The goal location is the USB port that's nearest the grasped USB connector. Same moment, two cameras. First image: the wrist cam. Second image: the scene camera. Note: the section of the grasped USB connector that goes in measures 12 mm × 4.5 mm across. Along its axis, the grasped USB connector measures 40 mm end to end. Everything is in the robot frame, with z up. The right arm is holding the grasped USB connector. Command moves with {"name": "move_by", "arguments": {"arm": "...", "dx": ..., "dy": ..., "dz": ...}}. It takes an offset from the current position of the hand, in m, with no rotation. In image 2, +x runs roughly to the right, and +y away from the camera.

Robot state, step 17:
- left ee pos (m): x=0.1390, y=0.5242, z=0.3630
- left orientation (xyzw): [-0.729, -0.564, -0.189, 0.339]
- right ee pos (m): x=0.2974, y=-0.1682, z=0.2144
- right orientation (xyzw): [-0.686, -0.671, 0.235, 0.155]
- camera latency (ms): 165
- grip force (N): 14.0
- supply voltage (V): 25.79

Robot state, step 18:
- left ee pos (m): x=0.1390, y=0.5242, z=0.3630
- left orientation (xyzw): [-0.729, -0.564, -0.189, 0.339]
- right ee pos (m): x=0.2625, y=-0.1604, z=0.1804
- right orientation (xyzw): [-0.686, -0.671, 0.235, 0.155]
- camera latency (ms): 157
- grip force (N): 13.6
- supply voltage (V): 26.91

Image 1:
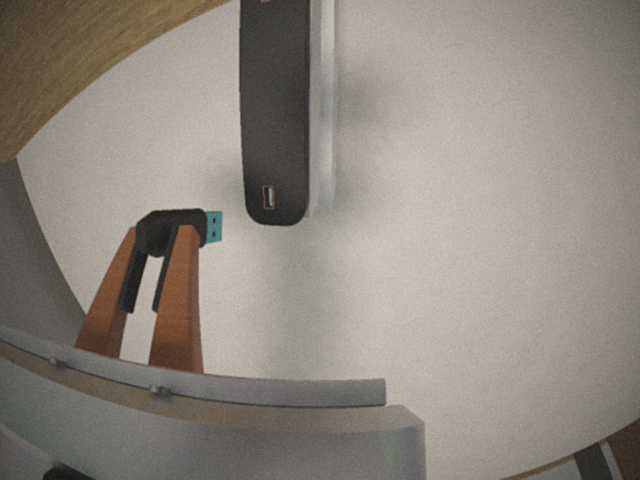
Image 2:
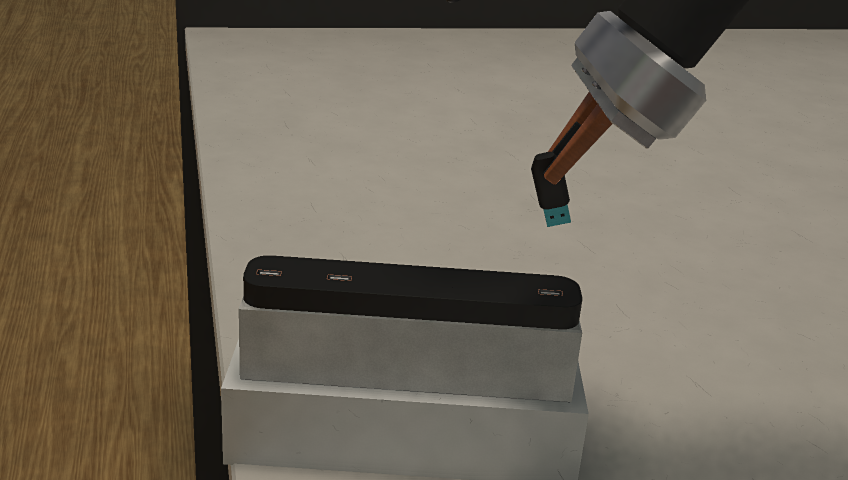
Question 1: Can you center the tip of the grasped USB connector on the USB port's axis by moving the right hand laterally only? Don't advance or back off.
{"name": "move_by", "arguments": {"arm": "right", "dx": 0.0020, "dy": 0.0088, "dz": 0.0000}}
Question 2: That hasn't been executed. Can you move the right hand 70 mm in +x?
{"name": "move_by", "arguments": {"arm": "right", "dx": 0.0700, "dy": 0.0000, "dz": 0.0000}}
